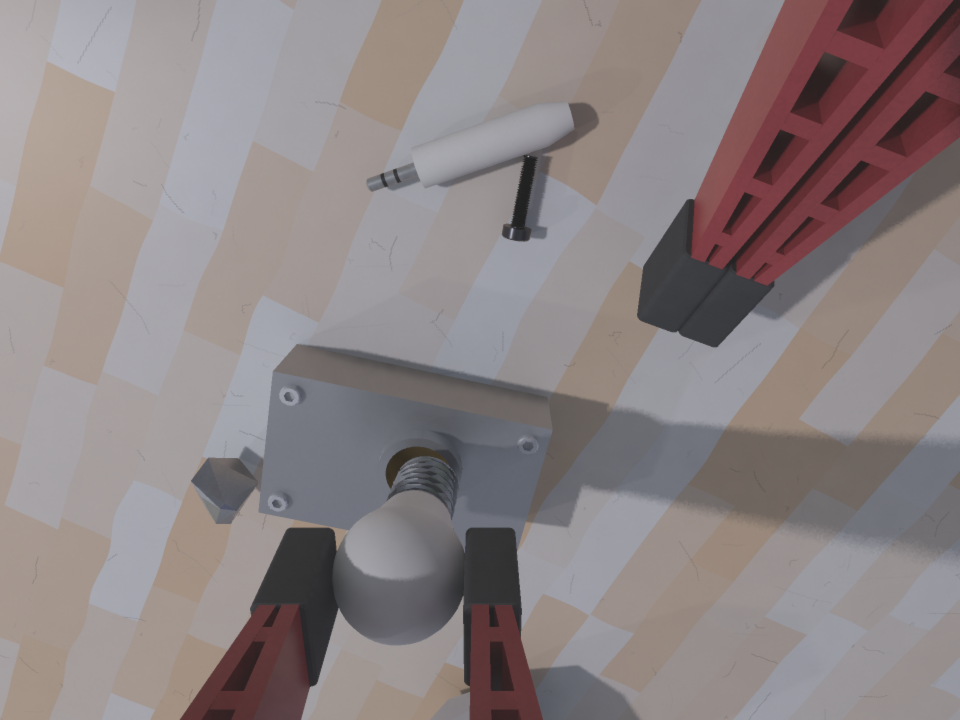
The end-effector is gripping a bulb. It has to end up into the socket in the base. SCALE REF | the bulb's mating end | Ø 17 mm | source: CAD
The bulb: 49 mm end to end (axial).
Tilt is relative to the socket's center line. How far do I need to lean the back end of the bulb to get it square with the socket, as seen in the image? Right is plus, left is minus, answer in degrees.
3°

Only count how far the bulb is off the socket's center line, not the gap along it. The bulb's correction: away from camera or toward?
Away from the camera.

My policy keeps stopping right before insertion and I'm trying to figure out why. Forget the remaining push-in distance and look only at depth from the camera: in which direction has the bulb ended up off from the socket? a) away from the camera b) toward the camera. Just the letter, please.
b

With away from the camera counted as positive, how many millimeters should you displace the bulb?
1.0 mm

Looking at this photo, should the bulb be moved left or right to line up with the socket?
It should be moved left.

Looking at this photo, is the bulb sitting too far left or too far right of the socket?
It's sitting too far right.

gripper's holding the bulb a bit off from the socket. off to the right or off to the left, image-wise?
to the right
